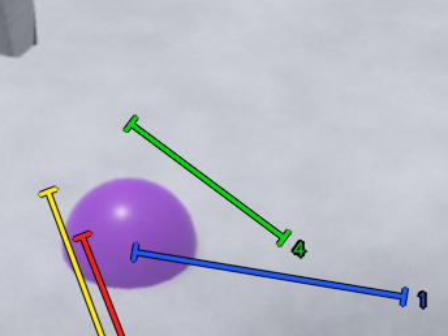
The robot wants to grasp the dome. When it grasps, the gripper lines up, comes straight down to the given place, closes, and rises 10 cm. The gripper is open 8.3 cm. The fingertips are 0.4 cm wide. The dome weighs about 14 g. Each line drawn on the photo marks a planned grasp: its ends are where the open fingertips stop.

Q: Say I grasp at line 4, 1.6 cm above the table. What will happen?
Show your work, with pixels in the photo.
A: Open fingertips: [130, 123] and [283, 237]
Way in: clear.
Between the pads: nothing. They close 1.1 cm to the side of it.
Answer: The fingers miss it, and close on air.
